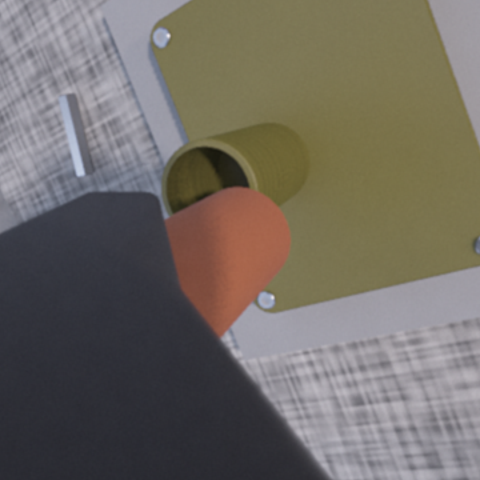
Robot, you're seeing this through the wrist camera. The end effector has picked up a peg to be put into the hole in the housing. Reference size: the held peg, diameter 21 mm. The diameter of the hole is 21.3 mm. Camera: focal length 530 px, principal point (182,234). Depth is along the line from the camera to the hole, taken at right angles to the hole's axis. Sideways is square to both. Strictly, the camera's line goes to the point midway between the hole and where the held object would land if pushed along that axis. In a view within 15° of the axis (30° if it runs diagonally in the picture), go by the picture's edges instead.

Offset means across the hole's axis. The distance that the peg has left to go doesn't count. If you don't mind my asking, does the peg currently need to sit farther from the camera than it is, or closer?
farther
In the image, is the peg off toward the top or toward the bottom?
Bottom
